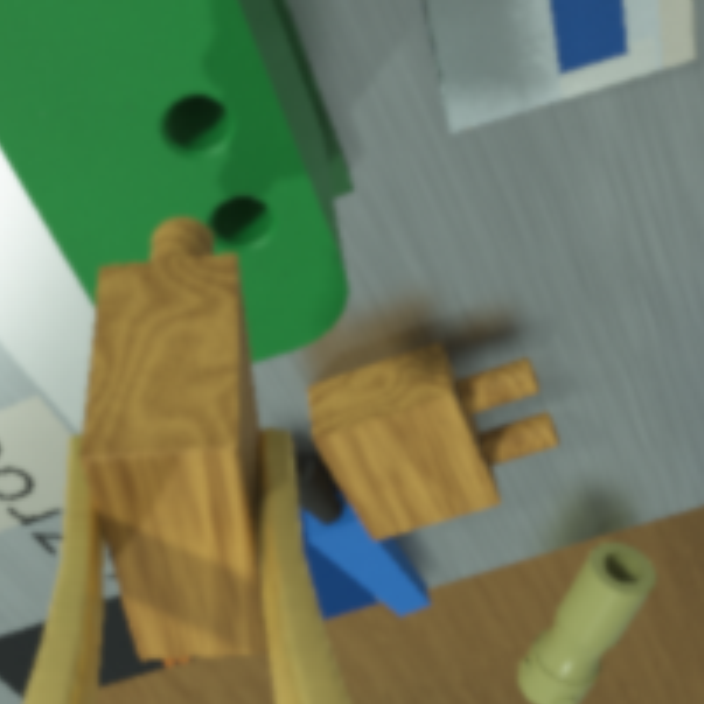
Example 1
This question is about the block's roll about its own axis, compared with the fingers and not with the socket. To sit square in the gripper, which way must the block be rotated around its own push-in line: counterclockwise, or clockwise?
It must be rotated clockwise, by 7 degrees.

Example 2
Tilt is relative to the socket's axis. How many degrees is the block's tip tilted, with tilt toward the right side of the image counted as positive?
3°

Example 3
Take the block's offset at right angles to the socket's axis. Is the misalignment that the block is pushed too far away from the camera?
Yes

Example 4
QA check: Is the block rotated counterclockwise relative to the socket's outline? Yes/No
No

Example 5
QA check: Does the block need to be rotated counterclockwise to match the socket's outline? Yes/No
Yes

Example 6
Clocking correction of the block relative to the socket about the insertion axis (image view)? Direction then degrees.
CCW 14 deg

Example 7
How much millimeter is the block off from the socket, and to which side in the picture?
5 mm to the left

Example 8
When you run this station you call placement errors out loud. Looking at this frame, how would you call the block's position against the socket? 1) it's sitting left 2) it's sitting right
1
